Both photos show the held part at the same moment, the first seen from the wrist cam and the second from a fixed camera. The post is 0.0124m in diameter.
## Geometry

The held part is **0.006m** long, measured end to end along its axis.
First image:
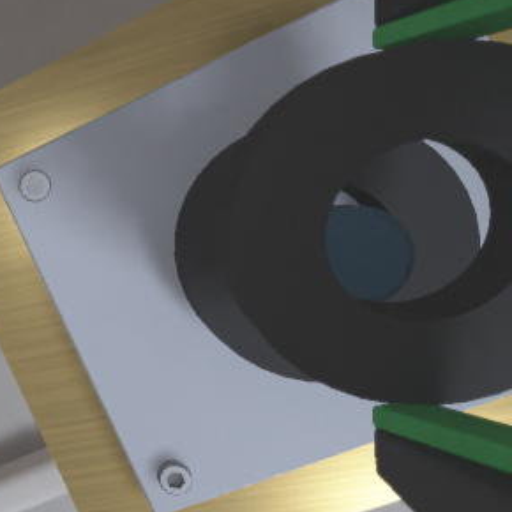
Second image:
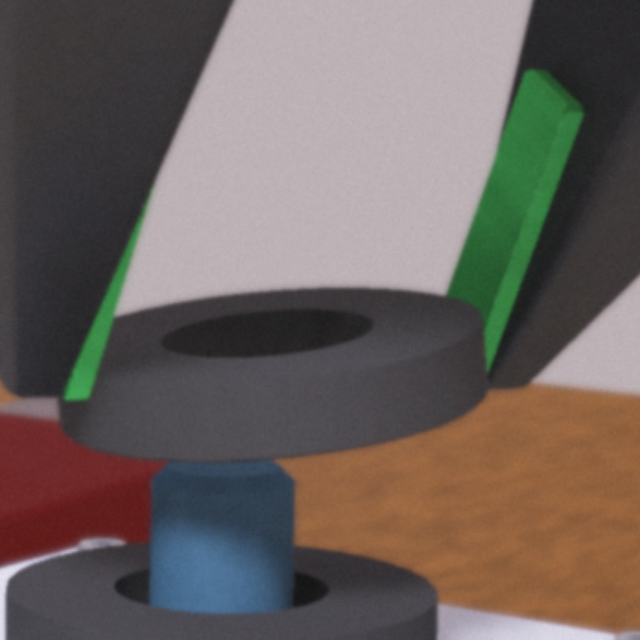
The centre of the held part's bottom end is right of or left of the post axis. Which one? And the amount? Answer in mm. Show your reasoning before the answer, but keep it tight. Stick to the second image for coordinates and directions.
Leading end at (273, 406), post at (223, 465)
Gap along the axis ≈ 5.0 mm
Pushed straight on, it lands at (272, 462)
Its miss has a component of 49.1 px right
Scale that way ≈ 11.57 px/mm
Offset = 49.1 / 11.57 = 4.2 mm
Answer: 4.2 mm right
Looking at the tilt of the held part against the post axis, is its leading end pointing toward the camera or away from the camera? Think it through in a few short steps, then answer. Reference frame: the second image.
Leading end at (273, 406)
10 mm back along its center line: (263, 292)
If it were straight, that would be at (275, 291)
The difference has a component of 1.0 px toward the camera
At about 1.54 px/mm, that's 1.0 / 1.54 = 0.6 mm
Its rear end leans asin(0.6 / 10) = 3° that way, so its leading end points away from the camera
Answer: away
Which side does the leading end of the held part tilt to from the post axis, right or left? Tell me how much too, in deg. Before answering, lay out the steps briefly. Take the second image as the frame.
Leading end at (273, 406)
10 mm back along its center line: (263, 292)
If it were straight, that would be at (275, 291)
The difference has a component of 12.0 px left
At about 11.56 px/mm, that's 12.0 / 11.56 = 1.0 mm
Its rear end leans asin(1.0 / 10) = 6° that way, so its leading end points right
Answer: 6° right
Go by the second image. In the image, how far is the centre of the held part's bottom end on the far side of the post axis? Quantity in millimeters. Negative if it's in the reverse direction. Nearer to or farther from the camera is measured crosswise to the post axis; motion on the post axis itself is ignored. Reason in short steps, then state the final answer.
The second image: leading end at (273, 406), post at (223, 465)
The first image: leading end at (392, 221), post at (362, 257)
Let g be the gap along the axis, d the offset away from the second image's camera, and s the offset to the right in the second image
s ≈ 4.2 mm
In the second image it looks 5.2 mm out along the axis: 0.98 g + 0.19 d = 5.2
In the first image it looks 1.8 mm out along the axis: 0.42 g - 0.86 d + 0.28 s = 1.8
Solving: g = 5.0 mm, d = 1.7 mm
Answer: 1.7
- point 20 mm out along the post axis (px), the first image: (477, 281)
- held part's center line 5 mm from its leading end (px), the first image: (419, 229)
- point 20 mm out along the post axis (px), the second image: (227, 234)
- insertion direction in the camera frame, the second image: [-0.02, 1.00, 0.02]
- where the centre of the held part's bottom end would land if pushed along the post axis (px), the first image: (370, 219)
